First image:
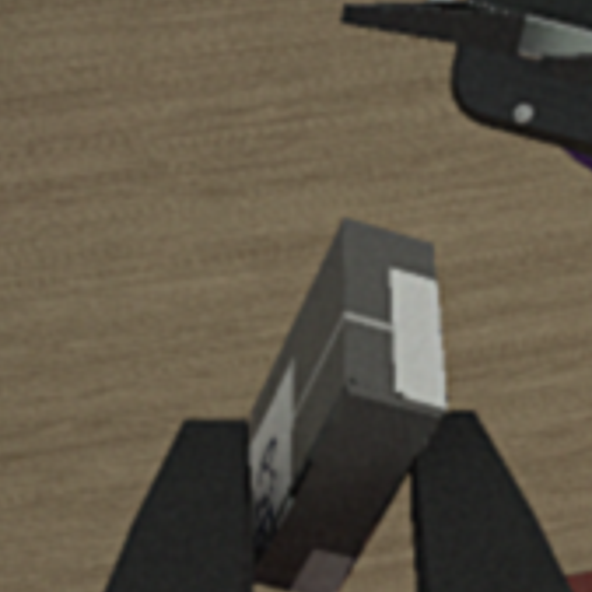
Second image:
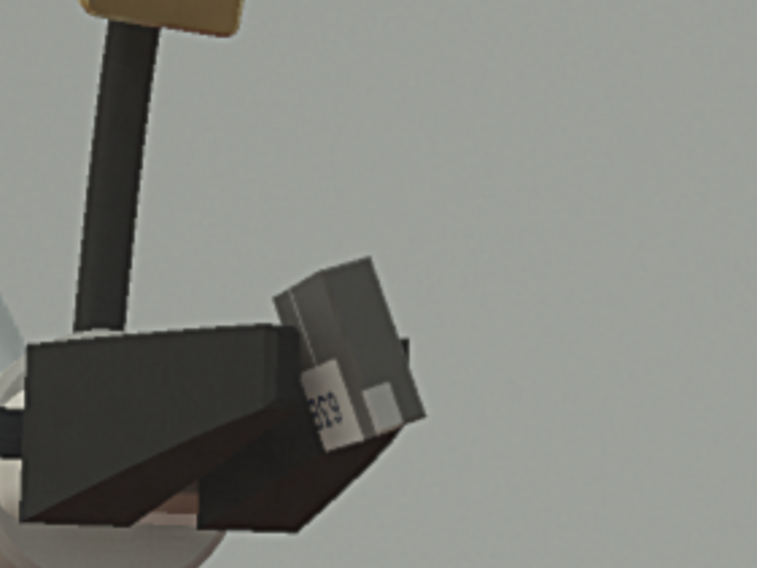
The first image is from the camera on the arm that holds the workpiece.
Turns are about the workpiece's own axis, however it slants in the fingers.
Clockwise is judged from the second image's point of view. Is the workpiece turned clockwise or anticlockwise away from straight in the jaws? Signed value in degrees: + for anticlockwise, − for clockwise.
+22
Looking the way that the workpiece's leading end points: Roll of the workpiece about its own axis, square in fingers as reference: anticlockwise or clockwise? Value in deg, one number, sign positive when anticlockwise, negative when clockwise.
-22
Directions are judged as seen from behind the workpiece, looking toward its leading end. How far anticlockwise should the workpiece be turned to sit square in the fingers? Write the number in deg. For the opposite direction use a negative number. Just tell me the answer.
+22
